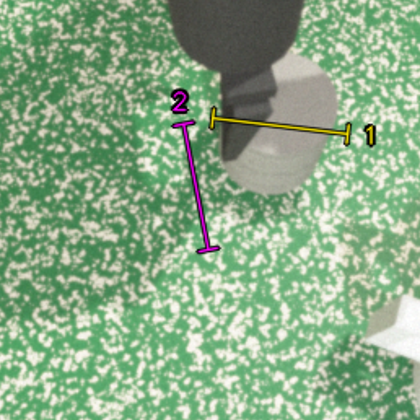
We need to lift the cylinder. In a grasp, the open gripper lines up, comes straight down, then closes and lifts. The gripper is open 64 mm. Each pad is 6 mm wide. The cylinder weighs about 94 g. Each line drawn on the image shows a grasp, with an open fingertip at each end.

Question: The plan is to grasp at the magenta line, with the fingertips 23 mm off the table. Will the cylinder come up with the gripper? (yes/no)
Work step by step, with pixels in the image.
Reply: Open fingertips: (183, 124) and (208, 249)
Way in: clear.
Between the pads: nothing. They close 13 mm to the side of it.
Answer: no
